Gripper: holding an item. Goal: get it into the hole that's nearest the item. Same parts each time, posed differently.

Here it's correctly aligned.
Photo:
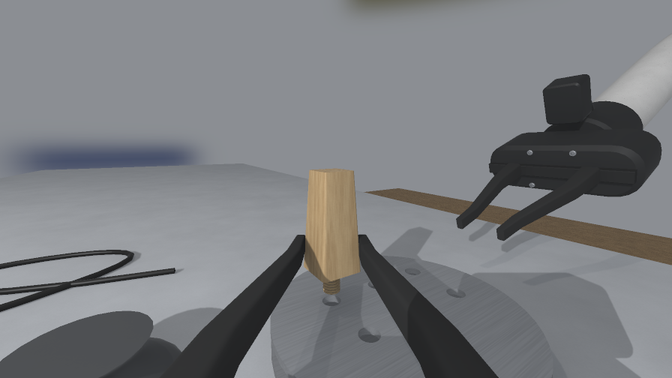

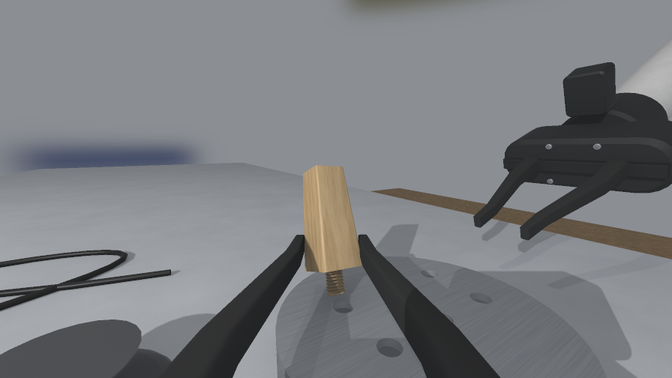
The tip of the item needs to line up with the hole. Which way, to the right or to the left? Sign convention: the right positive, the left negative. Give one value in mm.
+3.7
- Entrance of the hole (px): [343, 306]
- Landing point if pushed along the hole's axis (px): [336, 299]

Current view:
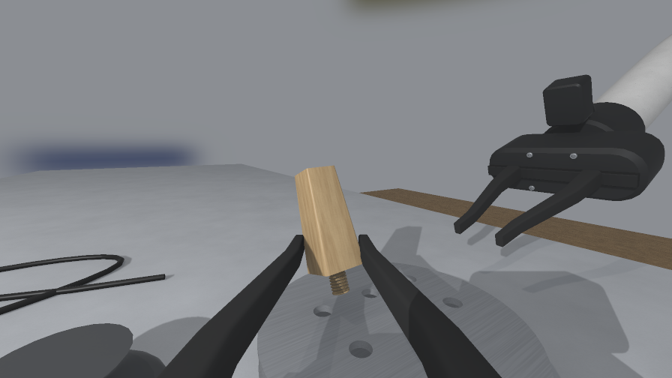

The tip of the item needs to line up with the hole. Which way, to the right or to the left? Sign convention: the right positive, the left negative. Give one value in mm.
-9.8
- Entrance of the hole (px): [323, 310]
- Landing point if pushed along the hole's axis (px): [341, 310]

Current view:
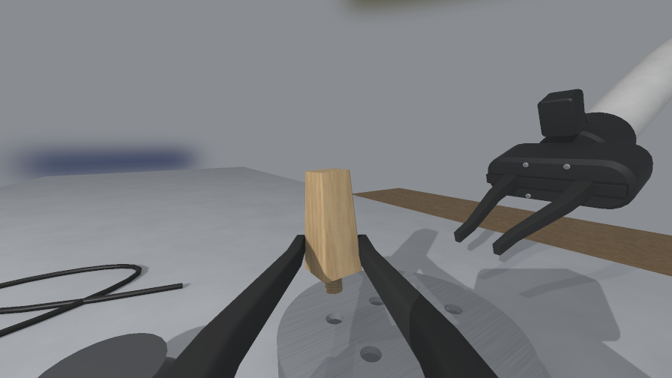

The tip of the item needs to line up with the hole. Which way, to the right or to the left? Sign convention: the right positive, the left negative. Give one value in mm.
+0.1
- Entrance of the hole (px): [334, 318]
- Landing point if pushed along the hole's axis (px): [334, 324]

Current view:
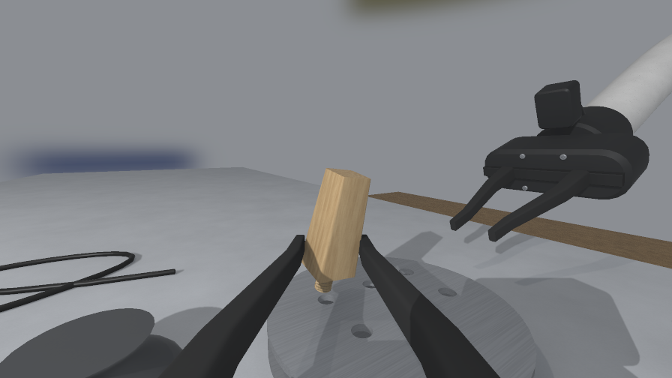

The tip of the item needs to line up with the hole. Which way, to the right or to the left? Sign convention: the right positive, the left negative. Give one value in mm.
+2.3
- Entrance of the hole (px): [326, 299]
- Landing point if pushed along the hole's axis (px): [322, 302]
